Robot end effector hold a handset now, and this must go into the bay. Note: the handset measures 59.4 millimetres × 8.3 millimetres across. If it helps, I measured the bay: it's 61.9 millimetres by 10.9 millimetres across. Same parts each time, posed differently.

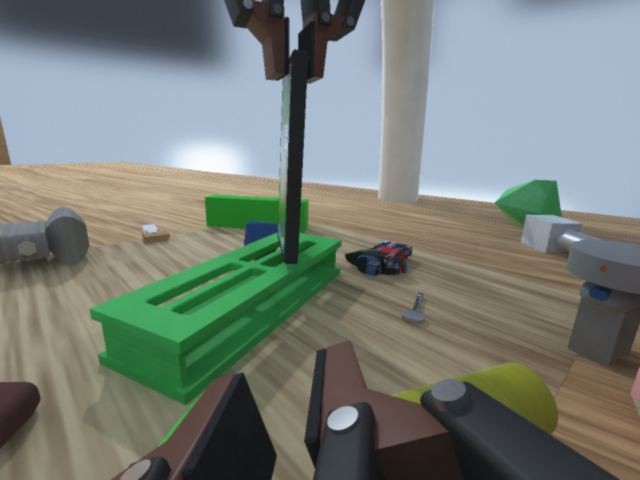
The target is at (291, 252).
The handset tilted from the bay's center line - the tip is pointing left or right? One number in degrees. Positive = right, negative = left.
-2
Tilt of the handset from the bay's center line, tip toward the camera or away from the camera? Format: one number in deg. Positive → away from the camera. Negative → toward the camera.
0
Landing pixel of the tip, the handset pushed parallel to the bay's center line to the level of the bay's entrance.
(286, 254)

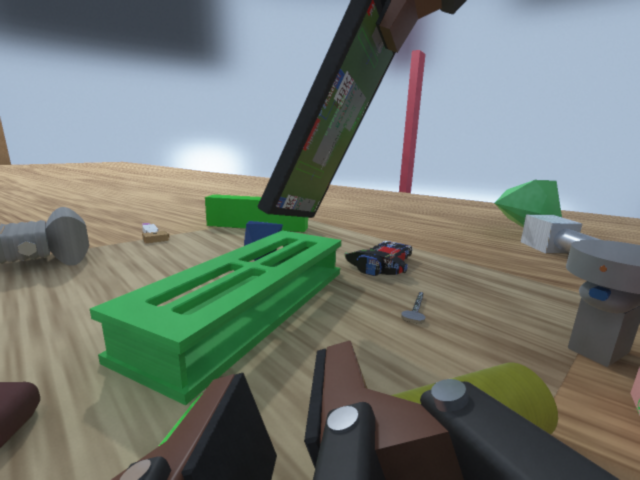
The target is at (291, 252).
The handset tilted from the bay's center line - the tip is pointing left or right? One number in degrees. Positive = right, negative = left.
-25
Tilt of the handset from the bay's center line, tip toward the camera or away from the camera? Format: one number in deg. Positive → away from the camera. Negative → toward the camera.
-1
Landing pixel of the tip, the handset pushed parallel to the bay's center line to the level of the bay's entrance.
(288, 265)

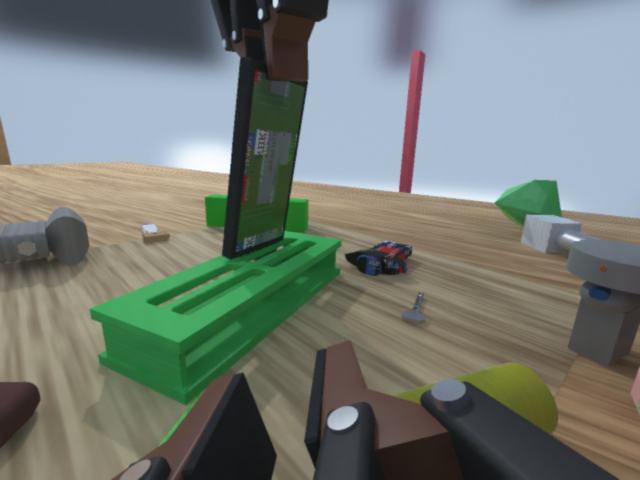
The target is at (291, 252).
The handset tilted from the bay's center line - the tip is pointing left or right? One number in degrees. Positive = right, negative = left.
-8
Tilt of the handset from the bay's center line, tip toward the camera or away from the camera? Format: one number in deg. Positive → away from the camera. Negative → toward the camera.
4
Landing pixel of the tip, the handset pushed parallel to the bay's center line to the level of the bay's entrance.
(255, 249)

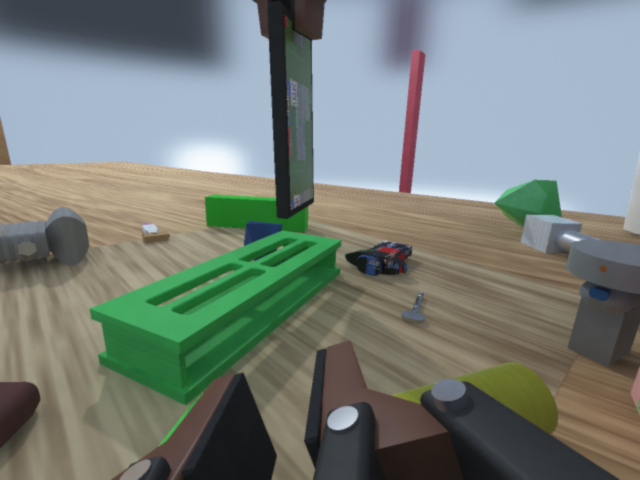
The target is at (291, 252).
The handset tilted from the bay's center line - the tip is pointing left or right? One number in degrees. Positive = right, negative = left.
2
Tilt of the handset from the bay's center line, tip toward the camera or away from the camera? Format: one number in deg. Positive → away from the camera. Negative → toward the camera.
0
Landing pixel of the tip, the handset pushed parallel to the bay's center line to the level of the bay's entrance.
(297, 249)

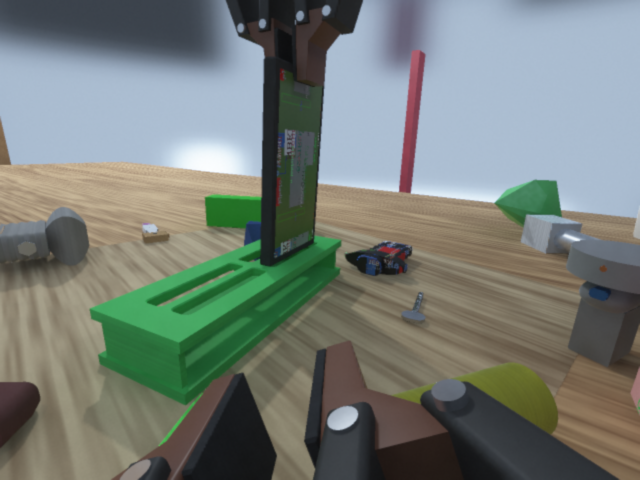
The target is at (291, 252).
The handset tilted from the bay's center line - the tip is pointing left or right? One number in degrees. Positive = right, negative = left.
-2
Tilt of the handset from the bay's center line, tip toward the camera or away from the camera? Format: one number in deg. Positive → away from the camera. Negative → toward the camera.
1
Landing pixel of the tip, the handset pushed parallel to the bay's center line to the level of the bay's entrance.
(289, 254)

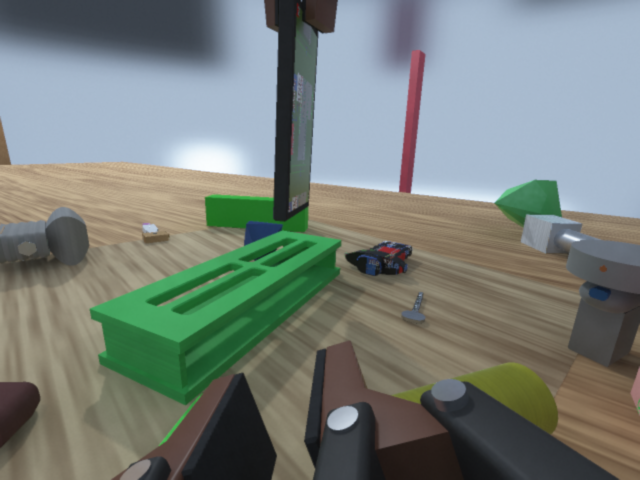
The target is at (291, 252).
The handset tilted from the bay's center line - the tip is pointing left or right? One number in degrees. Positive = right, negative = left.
-2
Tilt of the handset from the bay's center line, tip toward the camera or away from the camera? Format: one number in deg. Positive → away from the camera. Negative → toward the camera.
-1
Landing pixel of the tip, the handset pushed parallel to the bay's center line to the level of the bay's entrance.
(292, 255)

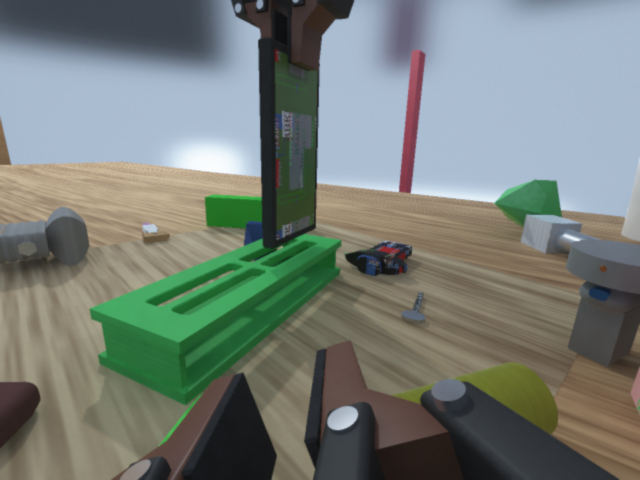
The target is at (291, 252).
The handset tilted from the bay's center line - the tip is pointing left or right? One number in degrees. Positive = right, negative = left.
0
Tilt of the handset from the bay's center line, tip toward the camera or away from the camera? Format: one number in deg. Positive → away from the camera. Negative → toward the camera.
0
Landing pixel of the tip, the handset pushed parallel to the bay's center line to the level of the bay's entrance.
(291, 252)

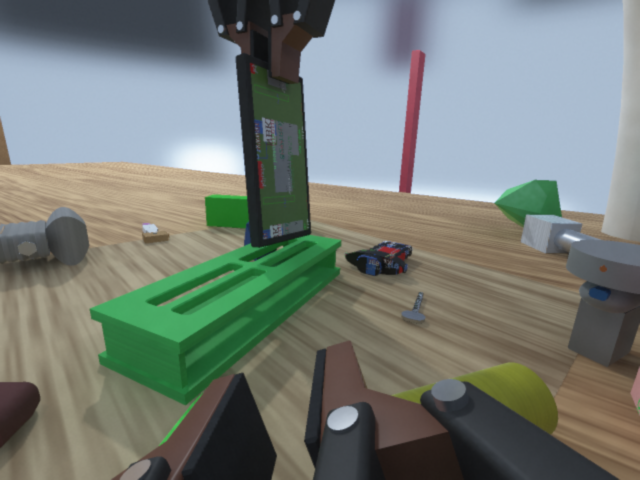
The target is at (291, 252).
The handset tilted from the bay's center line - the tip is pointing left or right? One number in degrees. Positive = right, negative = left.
4
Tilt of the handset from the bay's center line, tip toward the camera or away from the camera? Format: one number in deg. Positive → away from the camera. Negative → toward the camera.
-8
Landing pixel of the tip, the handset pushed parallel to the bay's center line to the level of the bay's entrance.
(284, 249)
